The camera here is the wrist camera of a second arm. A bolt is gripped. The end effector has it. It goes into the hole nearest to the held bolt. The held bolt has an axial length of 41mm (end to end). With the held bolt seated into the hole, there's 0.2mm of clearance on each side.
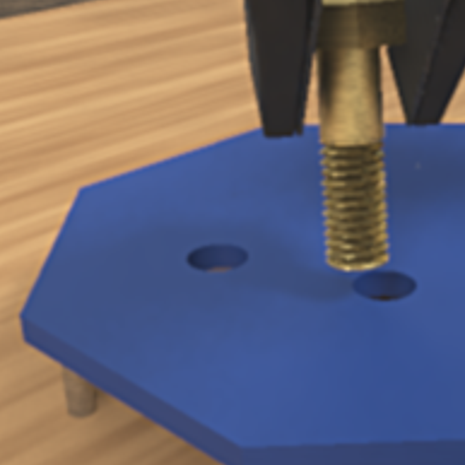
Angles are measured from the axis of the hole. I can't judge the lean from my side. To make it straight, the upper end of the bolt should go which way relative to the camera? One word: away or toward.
toward

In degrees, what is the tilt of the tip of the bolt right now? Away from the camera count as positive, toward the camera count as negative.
-9°

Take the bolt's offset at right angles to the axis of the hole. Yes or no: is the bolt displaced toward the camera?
Yes

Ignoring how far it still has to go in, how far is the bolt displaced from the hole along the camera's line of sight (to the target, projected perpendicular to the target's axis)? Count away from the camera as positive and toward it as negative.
-3 mm

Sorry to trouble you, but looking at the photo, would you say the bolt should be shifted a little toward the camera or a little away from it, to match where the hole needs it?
away

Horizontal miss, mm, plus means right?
-4 mm

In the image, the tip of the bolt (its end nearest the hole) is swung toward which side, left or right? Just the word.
right

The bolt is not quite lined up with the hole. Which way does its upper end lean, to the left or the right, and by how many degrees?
To the left, 3°
